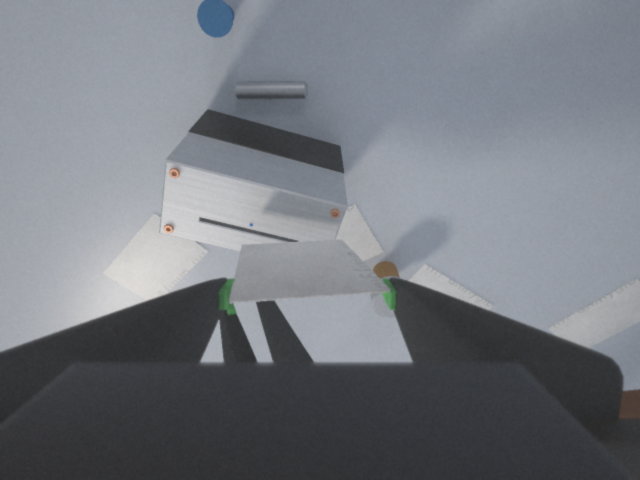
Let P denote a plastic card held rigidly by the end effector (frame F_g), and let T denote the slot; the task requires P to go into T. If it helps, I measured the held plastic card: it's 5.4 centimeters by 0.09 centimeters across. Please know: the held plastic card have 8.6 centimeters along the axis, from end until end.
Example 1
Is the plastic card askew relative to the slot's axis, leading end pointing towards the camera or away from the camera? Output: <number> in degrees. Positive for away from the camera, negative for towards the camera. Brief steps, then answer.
Leading end at (292, 242)
50 mm back along its center line: (301, 267)
If it were straight, that would be at (286, 305)
The difference has a component of 34.6 px towards the camera
At about 1.83 px/mm, that's 34.6 / 1.83 = 18.9 mm
Its back end leans asin(18.9 / 50) = 22° that way, so its leading end points away from the camera
So: 22

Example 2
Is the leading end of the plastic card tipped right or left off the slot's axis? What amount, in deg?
left, 3 deg

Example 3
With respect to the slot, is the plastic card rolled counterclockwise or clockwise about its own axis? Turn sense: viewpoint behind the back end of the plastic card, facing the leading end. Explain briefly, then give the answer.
Across its leading end, its midline runs from (244, 245) to (339, 240)
Matched to the slot, that would run from (245, 232) to (337, 252)
So it's rolled about 16° counterclockwise
So: counterclockwise
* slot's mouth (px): (249, 231)
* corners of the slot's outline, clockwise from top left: (200, 217), (298, 241), (297, 244), (199, 221)
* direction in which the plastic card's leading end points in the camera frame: [-0.13, -0.19, 0.97]
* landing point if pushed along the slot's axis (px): (293, 233)
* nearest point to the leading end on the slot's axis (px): (247, 240)
